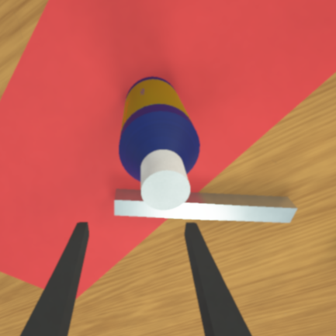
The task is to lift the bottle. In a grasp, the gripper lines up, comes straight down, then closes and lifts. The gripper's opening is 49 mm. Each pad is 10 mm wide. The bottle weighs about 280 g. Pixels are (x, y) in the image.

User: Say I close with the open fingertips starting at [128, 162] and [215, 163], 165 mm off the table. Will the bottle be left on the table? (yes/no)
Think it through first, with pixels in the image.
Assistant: Way in: clear.
The fingers overlap it by 7 mm from their tips.
They meet a corner or a slope.
That's too steep for friction to hold.
Answer: yes
